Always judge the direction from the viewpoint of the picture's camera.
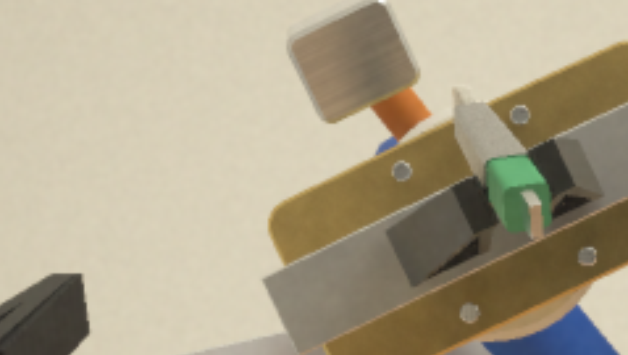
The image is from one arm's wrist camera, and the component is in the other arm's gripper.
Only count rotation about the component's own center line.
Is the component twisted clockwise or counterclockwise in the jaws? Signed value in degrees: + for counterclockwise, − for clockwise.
-18
